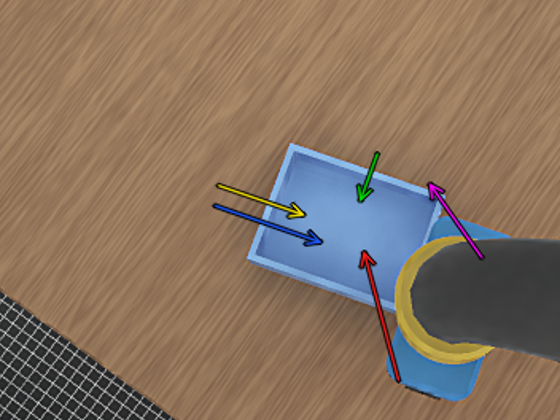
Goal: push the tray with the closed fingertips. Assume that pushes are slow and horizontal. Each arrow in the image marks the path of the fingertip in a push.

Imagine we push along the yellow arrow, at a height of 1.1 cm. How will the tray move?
It slides along with almost no turn.
